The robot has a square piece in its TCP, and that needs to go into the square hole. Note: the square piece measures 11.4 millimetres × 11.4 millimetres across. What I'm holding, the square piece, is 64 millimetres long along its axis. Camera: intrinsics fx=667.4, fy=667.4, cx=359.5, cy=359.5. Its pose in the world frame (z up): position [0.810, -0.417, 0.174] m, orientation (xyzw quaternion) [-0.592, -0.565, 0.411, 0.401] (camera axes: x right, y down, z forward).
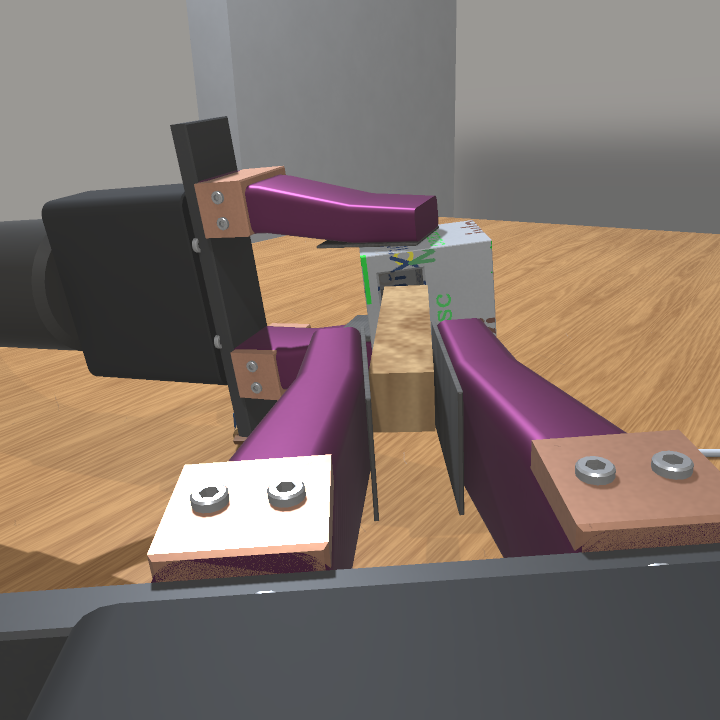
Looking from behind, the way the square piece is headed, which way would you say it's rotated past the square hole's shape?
Clockwise.
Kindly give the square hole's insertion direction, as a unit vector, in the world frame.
[-1.00, 0.00, 0.04]
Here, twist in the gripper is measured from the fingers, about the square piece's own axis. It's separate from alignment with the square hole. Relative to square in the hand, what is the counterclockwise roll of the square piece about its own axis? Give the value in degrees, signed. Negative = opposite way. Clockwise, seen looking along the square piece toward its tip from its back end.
0
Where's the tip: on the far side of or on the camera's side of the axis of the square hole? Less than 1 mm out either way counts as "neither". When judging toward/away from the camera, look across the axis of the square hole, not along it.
neither
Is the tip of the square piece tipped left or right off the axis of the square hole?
Right
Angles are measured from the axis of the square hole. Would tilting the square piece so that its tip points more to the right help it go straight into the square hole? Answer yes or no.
no
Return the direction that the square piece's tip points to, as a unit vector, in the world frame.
[-1.00, 0.10, 0.00]
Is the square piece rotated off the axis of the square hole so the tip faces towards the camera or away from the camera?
Away
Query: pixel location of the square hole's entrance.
(402, 292)
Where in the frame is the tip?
(406, 306)
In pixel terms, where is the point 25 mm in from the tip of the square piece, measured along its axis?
(405, 335)
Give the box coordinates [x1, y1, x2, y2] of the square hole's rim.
[378, 269, 426, 316]
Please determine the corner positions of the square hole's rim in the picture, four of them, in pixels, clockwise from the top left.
(378, 274), (422, 269), (426, 310), (383, 316)
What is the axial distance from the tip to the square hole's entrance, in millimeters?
13
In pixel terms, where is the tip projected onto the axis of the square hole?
(406, 307)
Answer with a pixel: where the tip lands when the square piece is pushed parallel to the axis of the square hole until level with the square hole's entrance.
(402, 292)
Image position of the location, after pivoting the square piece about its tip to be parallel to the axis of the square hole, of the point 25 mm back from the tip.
(416, 339)
